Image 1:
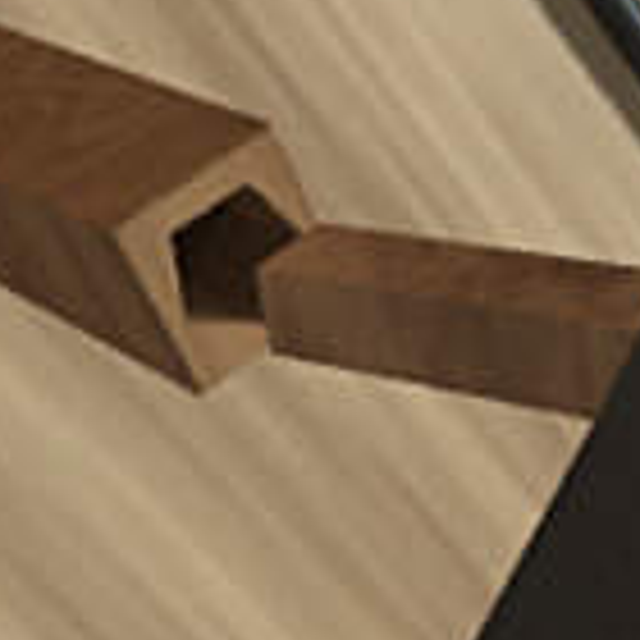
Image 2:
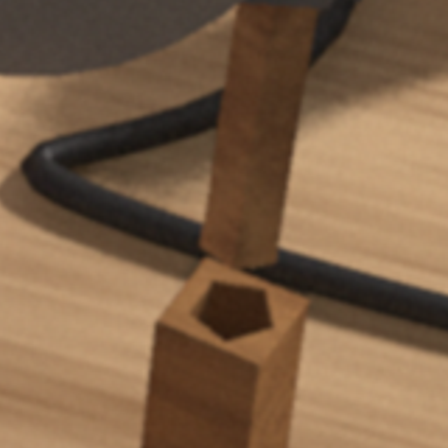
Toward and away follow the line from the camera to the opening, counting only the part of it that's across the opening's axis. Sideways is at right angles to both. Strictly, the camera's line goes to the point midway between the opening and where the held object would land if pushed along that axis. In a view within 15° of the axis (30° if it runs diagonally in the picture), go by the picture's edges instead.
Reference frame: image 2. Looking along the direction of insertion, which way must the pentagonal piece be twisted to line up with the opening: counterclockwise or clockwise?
counterclockwise

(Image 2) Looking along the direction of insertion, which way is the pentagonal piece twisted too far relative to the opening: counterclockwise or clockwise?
clockwise

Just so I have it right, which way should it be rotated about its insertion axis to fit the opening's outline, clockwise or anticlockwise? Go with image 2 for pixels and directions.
Anticlockwise

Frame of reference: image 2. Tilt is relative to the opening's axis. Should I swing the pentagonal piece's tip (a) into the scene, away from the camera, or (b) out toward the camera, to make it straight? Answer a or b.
a

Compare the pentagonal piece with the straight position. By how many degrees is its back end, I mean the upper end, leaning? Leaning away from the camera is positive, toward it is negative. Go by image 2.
+9°

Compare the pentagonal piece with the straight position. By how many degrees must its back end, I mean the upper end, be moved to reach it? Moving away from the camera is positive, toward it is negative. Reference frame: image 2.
-9°
